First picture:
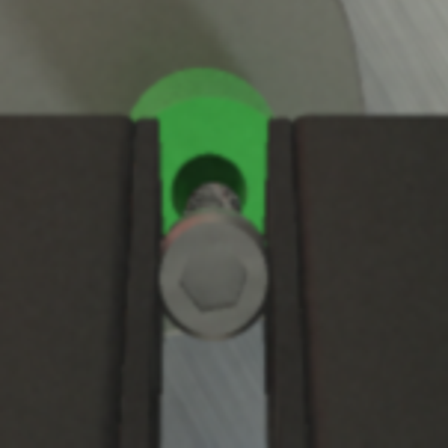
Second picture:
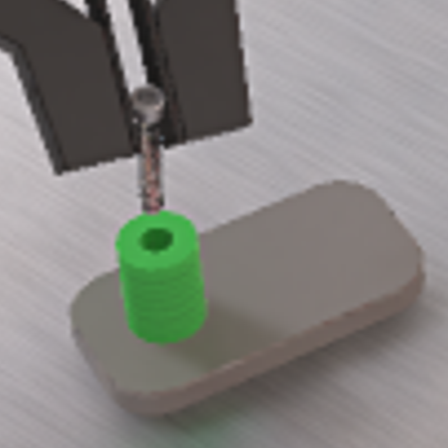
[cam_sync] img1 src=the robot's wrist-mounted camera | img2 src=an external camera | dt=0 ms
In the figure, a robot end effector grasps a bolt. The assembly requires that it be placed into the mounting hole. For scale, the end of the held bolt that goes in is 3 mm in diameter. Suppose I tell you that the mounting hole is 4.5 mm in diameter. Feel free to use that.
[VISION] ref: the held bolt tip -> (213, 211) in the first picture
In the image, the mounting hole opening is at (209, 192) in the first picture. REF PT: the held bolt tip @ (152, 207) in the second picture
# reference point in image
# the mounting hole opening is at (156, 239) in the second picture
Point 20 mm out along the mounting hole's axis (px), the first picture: (224, 286)
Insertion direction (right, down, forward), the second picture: [-0.02, 0.78, 0.63]
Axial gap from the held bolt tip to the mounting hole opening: 7 mm
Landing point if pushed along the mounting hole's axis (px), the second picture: (157, 241)
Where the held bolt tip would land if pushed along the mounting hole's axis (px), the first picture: (209, 186)

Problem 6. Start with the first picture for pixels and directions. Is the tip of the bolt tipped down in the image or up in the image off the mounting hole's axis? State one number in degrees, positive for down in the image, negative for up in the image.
6

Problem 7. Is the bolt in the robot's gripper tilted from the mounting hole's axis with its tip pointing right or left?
Right
